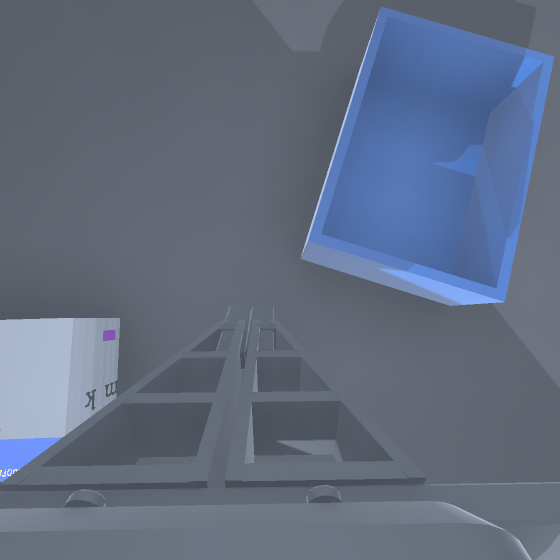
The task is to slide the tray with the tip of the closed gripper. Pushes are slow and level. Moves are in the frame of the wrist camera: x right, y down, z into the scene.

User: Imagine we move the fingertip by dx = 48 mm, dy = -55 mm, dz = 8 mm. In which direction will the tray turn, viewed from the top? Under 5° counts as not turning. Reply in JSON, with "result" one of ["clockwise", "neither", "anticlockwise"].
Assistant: {"result": "clockwise"}

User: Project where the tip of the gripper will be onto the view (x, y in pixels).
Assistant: [357, 192]

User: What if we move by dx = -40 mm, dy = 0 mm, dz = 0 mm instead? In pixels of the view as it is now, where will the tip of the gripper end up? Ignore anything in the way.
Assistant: [160, 313]
